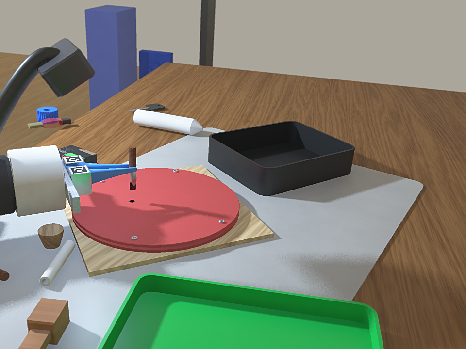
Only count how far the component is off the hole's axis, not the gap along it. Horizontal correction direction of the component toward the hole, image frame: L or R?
L
